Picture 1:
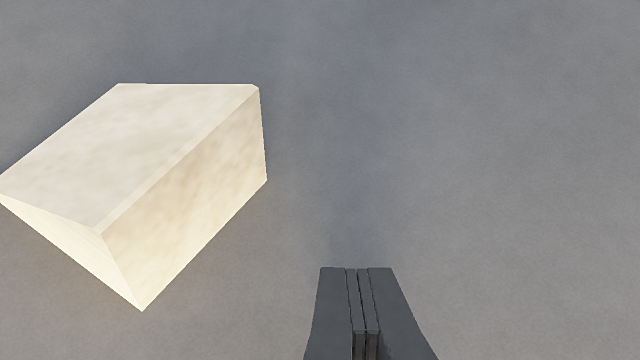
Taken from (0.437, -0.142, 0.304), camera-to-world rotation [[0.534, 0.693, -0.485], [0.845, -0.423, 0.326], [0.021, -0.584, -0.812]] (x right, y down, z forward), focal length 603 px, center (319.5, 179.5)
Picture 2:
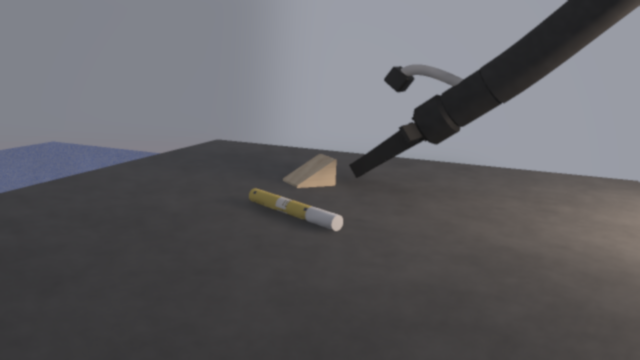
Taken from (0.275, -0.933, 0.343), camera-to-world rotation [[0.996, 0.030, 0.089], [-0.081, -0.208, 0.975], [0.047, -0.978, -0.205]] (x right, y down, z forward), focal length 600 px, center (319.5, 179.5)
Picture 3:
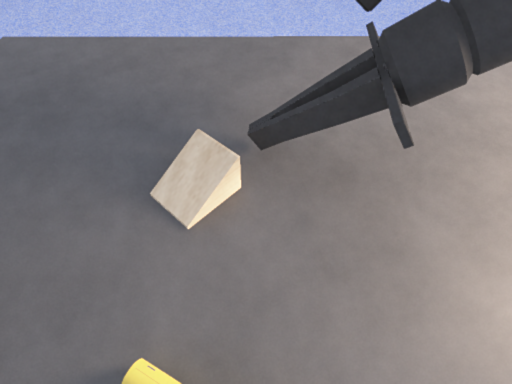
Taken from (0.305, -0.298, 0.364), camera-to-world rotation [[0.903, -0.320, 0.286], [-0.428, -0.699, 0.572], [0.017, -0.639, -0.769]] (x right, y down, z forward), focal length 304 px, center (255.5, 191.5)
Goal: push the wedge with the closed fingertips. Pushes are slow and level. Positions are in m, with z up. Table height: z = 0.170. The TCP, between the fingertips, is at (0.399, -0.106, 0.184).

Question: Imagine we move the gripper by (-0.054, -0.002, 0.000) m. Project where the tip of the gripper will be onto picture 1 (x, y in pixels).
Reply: (227, 146)

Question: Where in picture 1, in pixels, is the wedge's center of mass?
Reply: (141, 174)

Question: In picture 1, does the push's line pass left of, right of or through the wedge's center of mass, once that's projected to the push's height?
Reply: Right of it

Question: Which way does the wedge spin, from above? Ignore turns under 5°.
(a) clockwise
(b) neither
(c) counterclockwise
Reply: c
